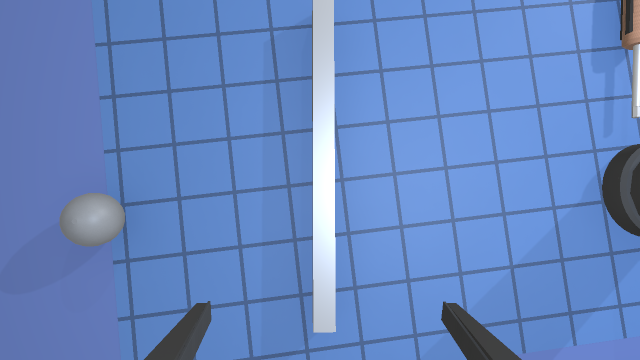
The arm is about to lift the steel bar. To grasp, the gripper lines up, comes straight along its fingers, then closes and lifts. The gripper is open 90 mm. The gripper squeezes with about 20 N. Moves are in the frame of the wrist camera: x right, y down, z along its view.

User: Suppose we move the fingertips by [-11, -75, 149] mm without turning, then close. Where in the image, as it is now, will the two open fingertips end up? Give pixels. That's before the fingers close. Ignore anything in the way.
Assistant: [258, 150] and [363, 152]

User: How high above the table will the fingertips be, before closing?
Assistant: 16 mm

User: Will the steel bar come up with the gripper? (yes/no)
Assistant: yes

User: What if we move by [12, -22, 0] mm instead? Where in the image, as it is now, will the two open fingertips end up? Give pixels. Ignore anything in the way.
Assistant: [241, 254] and [471, 256]

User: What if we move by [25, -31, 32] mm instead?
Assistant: [284, 219] and [467, 222]

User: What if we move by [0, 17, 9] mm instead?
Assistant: [218, 342] and [433, 341]
